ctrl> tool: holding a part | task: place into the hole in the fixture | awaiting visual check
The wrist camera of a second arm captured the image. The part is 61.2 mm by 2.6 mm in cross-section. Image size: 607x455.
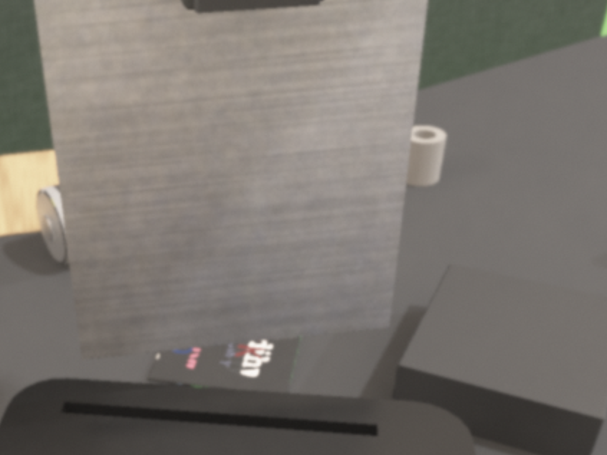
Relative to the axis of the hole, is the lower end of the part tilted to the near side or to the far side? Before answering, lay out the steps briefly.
Lower end at [235, 340]
50 mm back along its center line: [233, 89]
If it were straight, that would be at [239, 93]
The difference has a component of 4.7 px to the far side
At about 2.28 px/mm, that's 4.7 / 2.28 = 2.1 mm
Its upper end leans asin(2.1 / 50) = 2° that way, so its lower end points to the near side
Answer: Near side

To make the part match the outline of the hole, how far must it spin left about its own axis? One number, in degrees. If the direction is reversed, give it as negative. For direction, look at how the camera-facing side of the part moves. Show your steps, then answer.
Across its lower end, its midline runs from [82, 356] to [386, 324]
Matched to the hole, that would run from [85, 334] to [394, 346]
So it's rolled about 15° right
Answer: 15

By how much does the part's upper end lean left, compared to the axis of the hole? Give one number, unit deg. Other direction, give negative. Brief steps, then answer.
Lower end at [235, 340]
50 mm back along its center line: [233, 89]
If it were straight, that would be at [239, 93]
The difference has a component of 5.6 px left
At about 6.13 px/mm, that's 5.6 / 6.13 = 0.9 mm
Its upper end leans asin(0.9 / 50) = 1° that way, so its lower end points right
Answer: 1

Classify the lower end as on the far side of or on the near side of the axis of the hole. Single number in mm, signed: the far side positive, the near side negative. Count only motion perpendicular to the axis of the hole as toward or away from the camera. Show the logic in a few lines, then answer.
Lower end at [235, 340], hole at [215, 418]
Gap along the axis ≈ 10.4 mm
Pushed straight in, it lands at [234, 380]
Its miss has a component of 37.8 px to the far side
Scale that way ≈ 3.22 px/mm
Offset = 37.8 / 3.22 = 11.7 mm
Answer: 11.7

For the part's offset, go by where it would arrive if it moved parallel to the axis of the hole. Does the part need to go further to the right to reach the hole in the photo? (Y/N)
N
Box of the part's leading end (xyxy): [81, 321, 388, 360]
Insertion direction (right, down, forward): [0.05, 0.78, 0.62]
